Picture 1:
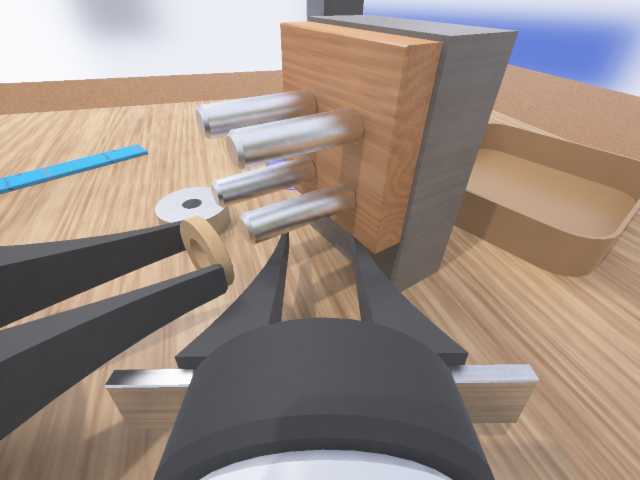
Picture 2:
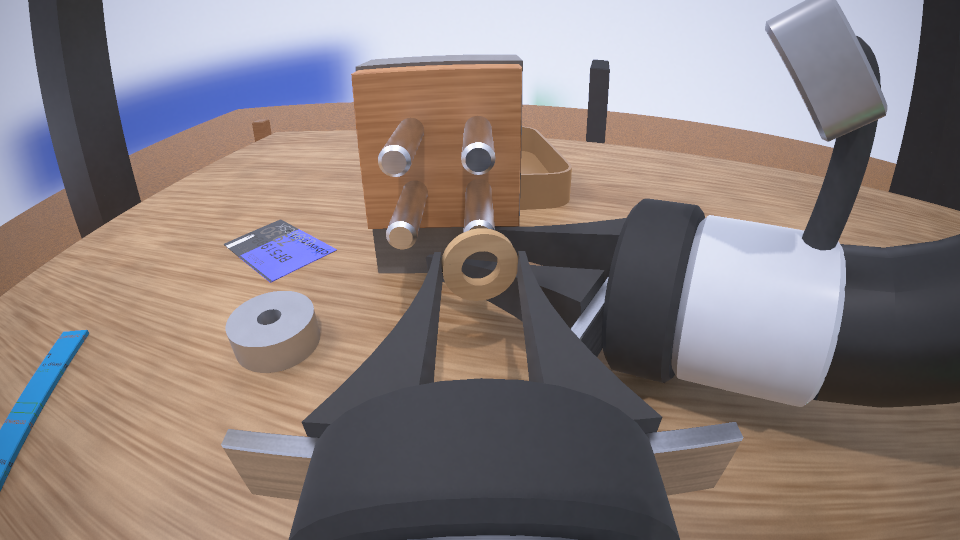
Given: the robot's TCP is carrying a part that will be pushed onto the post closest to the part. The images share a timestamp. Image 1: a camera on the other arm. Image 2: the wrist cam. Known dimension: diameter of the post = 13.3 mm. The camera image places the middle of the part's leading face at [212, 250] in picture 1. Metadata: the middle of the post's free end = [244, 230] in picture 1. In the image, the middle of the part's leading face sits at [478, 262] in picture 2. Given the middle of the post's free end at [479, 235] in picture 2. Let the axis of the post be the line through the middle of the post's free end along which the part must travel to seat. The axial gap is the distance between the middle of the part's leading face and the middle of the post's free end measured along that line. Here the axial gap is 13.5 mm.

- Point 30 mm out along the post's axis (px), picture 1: [165, 257]
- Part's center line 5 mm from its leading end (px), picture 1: [201, 256]
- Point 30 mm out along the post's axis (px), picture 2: [479, 273]
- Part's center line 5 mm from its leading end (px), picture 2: [481, 268]
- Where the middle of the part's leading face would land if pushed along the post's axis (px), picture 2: [478, 246]
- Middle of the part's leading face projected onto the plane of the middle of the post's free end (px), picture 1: [245, 239]

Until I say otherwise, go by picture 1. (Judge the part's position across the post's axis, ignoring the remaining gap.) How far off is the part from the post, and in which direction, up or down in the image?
3.5 mm down

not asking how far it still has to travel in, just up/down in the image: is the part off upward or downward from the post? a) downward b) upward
a

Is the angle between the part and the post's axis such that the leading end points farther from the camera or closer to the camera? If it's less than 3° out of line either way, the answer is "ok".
Farther

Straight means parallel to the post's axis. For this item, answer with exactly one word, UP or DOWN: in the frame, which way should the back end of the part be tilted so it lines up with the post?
UP

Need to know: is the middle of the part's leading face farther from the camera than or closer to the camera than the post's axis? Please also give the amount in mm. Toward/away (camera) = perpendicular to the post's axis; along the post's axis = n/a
3.2 mm farther

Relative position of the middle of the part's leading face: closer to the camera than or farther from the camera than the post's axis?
Farther
